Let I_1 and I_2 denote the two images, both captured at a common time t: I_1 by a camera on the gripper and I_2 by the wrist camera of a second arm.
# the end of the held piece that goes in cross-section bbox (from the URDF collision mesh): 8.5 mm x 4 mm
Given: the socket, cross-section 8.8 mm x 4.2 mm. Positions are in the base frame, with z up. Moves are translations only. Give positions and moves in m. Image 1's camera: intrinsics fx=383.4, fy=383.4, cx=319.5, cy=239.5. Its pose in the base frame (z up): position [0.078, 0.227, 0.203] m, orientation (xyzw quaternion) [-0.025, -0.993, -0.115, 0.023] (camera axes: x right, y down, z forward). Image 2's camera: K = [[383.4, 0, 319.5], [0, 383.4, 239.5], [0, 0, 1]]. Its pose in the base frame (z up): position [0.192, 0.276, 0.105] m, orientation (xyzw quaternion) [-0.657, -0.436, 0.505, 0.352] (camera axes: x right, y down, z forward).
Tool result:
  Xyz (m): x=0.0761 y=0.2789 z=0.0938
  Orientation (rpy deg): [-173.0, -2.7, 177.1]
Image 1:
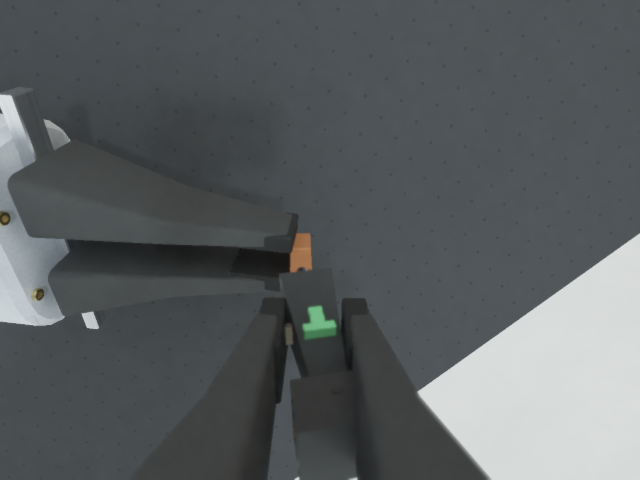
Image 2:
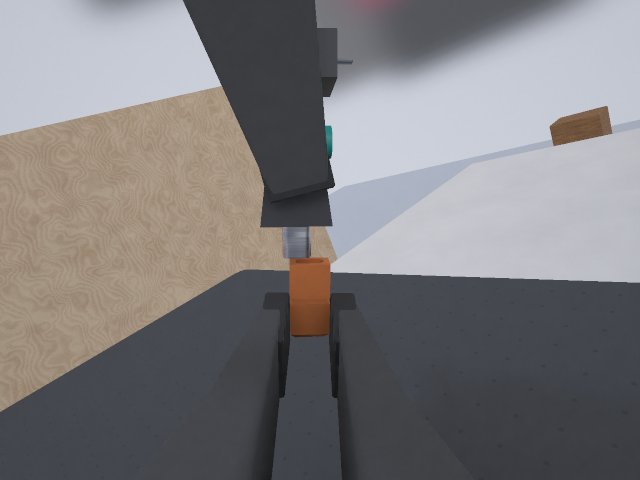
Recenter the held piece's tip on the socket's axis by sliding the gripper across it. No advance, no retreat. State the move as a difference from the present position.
x=0.0003 y=0.0035 z=-0.0014
